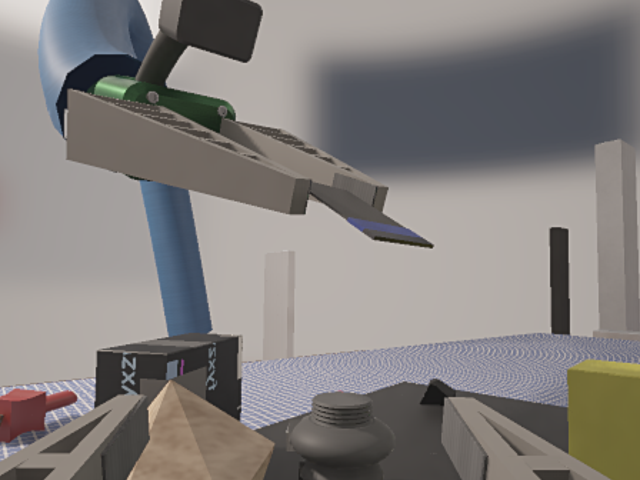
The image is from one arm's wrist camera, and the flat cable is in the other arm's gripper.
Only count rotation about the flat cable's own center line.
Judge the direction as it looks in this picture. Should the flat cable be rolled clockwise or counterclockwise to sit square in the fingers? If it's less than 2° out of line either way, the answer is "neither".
counterclockwise

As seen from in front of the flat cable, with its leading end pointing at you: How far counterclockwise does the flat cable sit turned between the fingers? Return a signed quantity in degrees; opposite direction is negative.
-7
